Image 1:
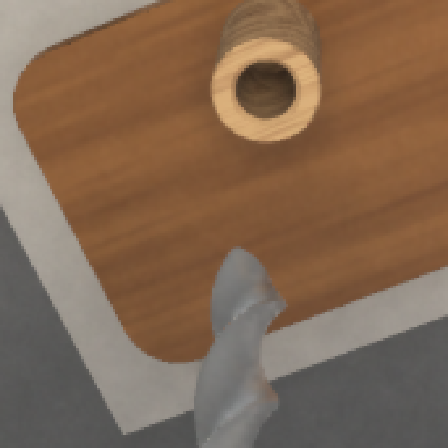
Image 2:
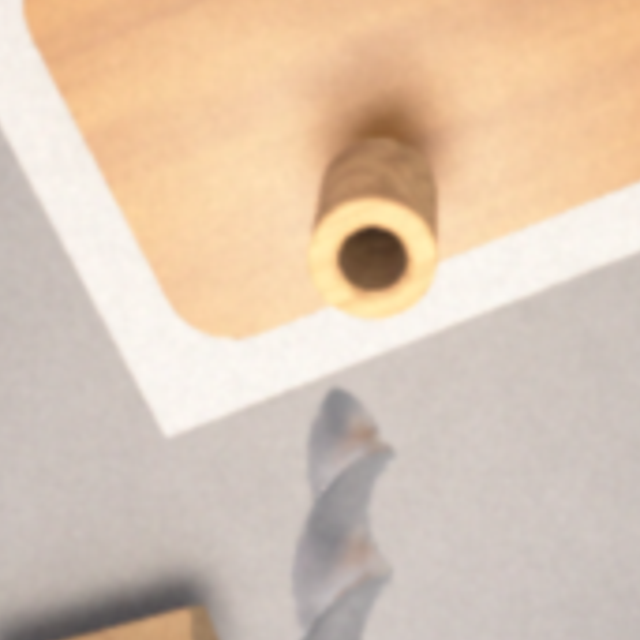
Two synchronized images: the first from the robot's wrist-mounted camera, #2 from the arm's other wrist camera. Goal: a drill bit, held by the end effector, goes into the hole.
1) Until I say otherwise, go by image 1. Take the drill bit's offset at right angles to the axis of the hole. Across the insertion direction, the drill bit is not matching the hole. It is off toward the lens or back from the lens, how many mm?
Back from the lens, 4.6 mm.
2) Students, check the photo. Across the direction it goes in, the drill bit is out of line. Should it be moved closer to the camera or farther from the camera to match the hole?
Closer
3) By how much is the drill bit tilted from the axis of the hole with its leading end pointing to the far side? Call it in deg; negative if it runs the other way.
0
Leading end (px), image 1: [251, 277]
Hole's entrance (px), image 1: [265, 91]
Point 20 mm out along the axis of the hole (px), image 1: [261, 134]
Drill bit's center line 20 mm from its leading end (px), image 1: [242, 352]
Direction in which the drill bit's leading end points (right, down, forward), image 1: [0.04, -0.33, 0.94]
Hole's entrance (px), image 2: [372, 261]
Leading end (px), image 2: [353, 422]
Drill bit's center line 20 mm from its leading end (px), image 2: [347, 514]
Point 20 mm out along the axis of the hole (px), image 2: [367, 316]
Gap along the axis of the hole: 60.1 mm
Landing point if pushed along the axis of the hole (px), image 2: [371, 229]
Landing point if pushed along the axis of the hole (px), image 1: [266, 118]
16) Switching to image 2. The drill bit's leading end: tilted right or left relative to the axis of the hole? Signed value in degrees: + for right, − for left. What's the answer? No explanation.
-1
